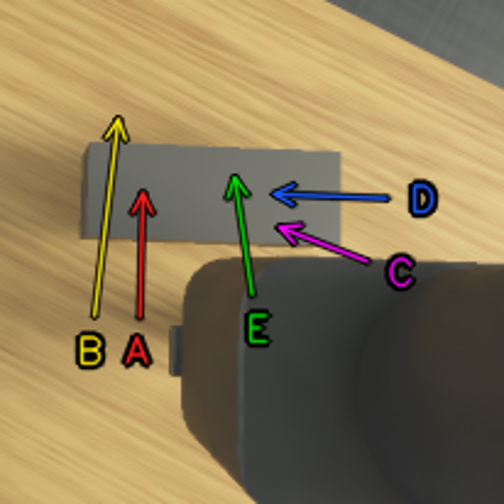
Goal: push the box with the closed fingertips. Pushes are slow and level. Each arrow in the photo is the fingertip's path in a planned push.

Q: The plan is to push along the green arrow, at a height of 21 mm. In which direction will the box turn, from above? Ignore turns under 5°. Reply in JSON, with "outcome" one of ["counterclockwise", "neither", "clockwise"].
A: {"outcome": "counterclockwise"}
